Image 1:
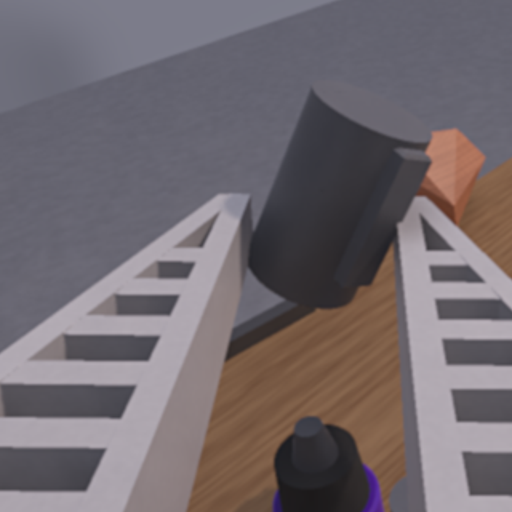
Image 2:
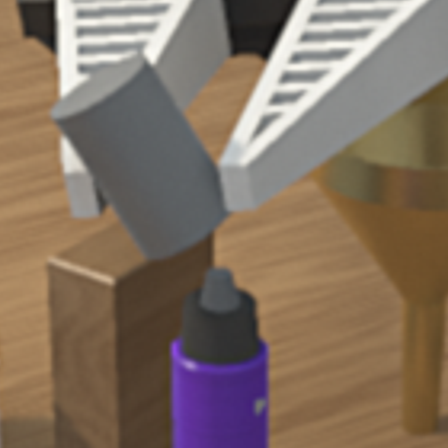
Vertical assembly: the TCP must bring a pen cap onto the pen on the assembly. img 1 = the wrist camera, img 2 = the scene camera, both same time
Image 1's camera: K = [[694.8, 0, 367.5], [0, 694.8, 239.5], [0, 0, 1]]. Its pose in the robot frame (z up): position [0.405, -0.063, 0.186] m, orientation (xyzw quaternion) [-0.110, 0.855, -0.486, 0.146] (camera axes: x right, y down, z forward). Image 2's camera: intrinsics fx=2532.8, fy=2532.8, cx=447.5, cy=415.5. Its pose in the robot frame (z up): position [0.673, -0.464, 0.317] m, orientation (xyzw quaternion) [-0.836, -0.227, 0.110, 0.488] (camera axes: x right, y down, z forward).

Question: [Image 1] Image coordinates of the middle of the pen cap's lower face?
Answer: x=301, y=273

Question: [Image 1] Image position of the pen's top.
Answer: x=308, y=426

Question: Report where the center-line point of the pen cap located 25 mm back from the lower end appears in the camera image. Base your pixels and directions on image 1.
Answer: x=362, y=134

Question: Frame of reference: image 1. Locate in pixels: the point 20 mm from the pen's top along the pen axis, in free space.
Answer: x=280, y=317

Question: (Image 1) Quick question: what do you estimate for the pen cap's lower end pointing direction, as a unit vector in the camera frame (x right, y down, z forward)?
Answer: [-0.39, 0.82, 0.41]

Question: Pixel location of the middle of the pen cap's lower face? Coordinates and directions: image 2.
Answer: x=191, y=227

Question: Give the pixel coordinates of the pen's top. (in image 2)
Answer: x=220, y=272

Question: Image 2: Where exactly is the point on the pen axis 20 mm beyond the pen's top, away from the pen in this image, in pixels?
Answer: x=219, y=169

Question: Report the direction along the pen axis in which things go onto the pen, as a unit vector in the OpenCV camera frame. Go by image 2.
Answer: [-0.04, 0.87, 0.50]

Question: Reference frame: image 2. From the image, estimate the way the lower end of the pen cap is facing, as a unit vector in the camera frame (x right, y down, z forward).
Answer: [0.49, 0.78, 0.40]

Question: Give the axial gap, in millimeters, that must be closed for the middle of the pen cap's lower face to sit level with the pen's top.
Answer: 16.4 mm

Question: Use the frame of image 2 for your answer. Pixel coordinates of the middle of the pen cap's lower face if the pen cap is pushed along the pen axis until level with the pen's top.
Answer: x=192, y=314

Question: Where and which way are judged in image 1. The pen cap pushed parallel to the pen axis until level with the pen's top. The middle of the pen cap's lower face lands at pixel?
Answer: x=319, y=354

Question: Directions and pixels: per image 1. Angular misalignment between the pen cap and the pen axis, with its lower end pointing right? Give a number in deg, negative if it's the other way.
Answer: -31

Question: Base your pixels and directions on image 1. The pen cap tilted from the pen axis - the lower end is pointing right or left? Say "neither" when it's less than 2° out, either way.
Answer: Left

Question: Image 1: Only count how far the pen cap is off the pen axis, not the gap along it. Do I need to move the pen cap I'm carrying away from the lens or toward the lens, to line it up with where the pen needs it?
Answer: I need to move it toward the lens.

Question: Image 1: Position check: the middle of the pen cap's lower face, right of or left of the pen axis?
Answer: Right

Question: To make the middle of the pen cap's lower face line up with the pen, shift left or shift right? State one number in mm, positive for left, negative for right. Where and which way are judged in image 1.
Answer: 4.3

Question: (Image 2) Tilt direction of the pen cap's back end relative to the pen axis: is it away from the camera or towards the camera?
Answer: Away

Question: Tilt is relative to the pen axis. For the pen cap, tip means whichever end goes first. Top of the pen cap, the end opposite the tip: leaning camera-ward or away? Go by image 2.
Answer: Away
